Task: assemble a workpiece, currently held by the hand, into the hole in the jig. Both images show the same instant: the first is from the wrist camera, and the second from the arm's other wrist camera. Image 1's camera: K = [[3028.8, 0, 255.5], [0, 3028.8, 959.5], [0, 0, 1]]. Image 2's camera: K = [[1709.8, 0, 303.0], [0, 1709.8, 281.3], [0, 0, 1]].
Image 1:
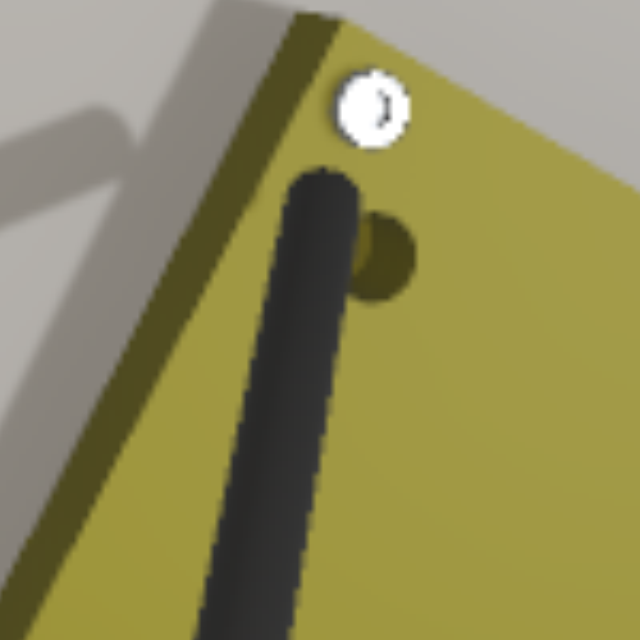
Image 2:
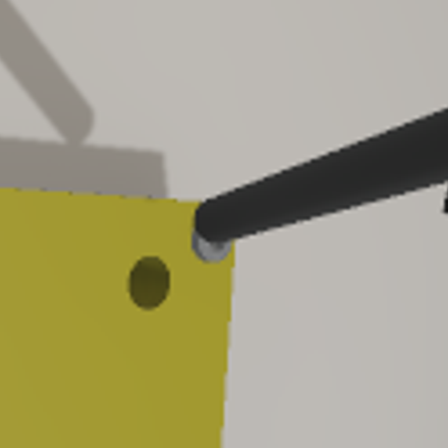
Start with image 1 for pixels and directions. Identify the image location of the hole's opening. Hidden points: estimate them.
(373, 258)
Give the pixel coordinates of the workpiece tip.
(323, 203)
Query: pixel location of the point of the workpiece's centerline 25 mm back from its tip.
(294, 356)
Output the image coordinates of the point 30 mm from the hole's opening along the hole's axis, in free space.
(478, 303)
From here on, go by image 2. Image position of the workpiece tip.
(215, 220)
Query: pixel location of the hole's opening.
(149, 282)
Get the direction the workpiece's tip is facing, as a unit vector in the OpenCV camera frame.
[-0.29, 0.04, 0.96]
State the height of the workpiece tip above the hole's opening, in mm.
11.6 mm
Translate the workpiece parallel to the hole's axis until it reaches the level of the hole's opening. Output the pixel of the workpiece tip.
(162, 216)
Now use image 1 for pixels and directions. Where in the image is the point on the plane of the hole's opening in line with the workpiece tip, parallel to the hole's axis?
(288, 190)
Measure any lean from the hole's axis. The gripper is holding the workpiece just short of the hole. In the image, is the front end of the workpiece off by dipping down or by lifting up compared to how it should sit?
up
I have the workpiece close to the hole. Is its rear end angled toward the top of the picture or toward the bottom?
Bottom
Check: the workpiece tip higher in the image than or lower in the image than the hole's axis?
Higher
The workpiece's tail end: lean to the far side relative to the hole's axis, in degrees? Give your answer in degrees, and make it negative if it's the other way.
-10
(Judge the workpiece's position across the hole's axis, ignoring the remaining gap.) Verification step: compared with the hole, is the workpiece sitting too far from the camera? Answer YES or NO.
NO
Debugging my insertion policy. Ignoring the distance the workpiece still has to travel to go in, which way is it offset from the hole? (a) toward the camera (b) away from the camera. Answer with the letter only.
a
